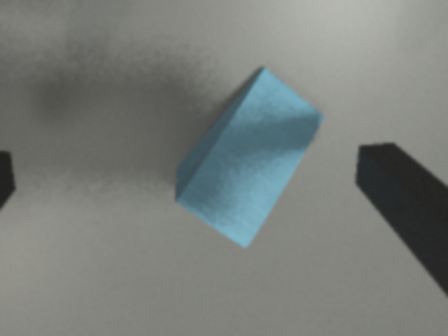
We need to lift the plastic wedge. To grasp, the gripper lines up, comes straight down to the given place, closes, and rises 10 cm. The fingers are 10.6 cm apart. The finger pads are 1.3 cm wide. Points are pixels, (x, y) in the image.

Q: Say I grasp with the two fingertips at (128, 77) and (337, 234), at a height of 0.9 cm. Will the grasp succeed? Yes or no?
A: Yes
